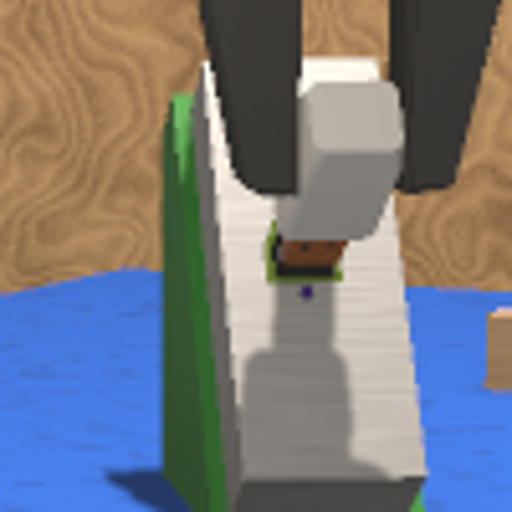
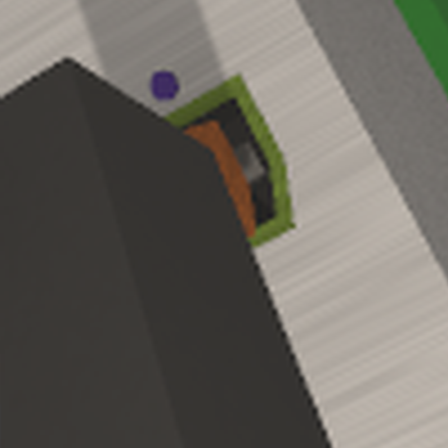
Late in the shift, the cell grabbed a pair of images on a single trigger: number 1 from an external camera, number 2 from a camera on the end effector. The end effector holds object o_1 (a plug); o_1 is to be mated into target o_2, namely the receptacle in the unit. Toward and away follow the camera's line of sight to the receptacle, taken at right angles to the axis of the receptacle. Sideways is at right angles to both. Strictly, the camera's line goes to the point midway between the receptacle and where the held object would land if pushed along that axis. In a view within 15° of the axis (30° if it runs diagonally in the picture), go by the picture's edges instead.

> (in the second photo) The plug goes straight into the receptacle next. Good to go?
No. Move the plug 1 mm toward the top of the picture and 1 mm to the near side. Then guide it straight in.
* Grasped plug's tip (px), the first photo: (308, 241)
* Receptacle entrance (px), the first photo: (301, 251)
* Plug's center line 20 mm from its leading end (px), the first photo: (333, 176)
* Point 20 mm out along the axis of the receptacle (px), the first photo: (325, 186)
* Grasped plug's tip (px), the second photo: (197, 199)
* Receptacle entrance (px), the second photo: (213, 179)
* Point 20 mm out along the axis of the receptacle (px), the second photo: (55, 232)
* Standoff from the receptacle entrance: 2 mm
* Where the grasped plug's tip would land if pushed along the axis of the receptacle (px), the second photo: (209, 195)
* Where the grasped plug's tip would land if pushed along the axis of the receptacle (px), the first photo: (306, 247)
